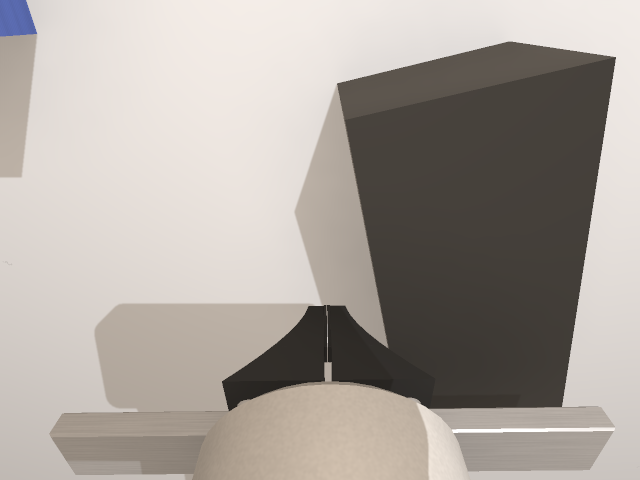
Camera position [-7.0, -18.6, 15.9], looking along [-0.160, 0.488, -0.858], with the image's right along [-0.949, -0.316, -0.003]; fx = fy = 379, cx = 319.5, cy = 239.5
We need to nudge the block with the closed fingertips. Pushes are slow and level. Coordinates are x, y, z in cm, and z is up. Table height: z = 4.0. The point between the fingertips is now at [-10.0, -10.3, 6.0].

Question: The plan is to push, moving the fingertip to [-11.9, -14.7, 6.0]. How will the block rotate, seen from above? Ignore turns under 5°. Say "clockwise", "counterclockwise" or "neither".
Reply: clockwise

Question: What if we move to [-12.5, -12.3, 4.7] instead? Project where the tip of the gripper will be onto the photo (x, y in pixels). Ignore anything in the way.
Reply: [412, 263]

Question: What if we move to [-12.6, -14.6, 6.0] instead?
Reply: [458, 228]
